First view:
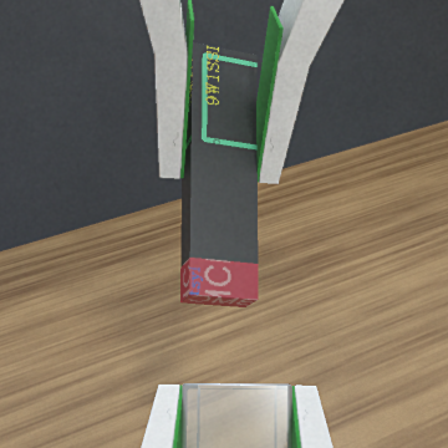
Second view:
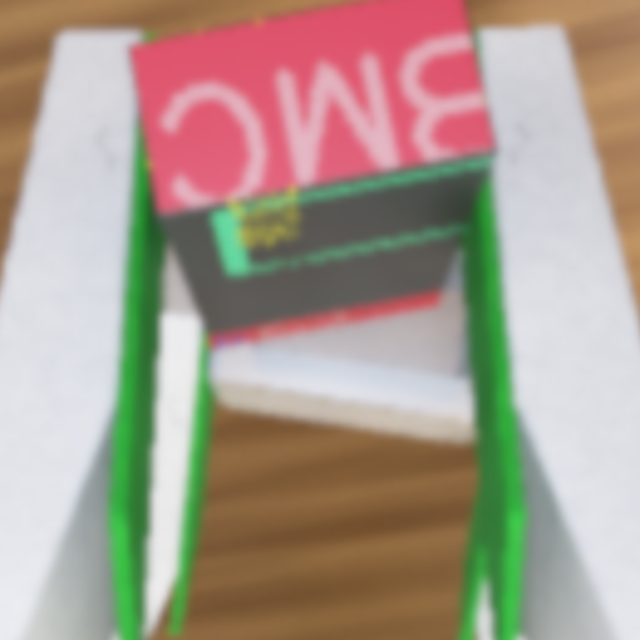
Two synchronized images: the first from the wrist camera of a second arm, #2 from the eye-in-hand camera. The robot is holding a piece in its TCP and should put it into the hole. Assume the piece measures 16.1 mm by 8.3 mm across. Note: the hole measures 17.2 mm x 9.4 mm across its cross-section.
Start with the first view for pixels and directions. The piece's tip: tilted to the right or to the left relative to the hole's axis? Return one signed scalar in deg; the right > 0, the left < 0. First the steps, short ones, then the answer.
Tip at [218, 301]
50 mm back along its center line: [219, 99]
If it were straight, that would be at [220, 98]
The difference has a component of 1.1 px to the left
At about 4.14 px/mm, that's 1.1 / 4.14 = 0.3 mm
Its rear end leans asin(0.3 / 50) = 0° that way
So: 0
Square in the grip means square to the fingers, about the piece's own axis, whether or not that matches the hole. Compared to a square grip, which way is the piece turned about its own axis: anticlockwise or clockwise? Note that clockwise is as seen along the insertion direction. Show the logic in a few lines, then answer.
Across its tip, its midline runs from [184, 299] to [251, 304]
Square in the fingers, that would run from [183, 300] to [253, 302]
So it's rolled about 11° anticlockwise
So: anticlockwise
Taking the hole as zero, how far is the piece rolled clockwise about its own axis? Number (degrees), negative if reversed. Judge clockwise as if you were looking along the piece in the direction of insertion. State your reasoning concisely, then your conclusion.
Across its tip, its midline runs from [184, 299] to [251, 304]
Matched to the hole, that would run from [183, 301] to [254, 301]
So it's rolled about 19° anticlockwise
So: -19
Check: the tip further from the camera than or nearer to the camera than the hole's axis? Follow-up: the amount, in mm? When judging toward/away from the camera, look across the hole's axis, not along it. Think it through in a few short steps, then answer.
Tip at [218, 301], hole at [237, 386]
Gap along the axis ≈ 19.5 mm
Pushed straight in, it lands at [218, 386]
Its miss has a component of 0.2 px nearer to the camera
Scale that way ≈ 0.37 px/mm
Offset = 0.2 / 0.37 = 0.5 mm
So: 0.5 mm nearer
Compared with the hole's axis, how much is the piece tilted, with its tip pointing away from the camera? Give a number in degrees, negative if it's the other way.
0
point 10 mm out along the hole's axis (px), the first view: [237, 342]
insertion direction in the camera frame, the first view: [-0.01, 0.99, -0.14]
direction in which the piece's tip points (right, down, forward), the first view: [-0.01, 0.99, -0.15]
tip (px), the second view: [312, 270]
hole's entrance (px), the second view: [367, 302]
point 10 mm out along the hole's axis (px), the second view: [370, 287]
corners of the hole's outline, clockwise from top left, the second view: [267, 227], [484, 259], [469, 380], [249, 346]
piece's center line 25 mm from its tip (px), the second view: [312, 215]
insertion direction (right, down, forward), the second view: [0.04, 0.27, 0.96]
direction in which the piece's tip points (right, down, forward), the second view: [0.05, 0.28, 0.96]
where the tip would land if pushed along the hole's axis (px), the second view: [312, 301]
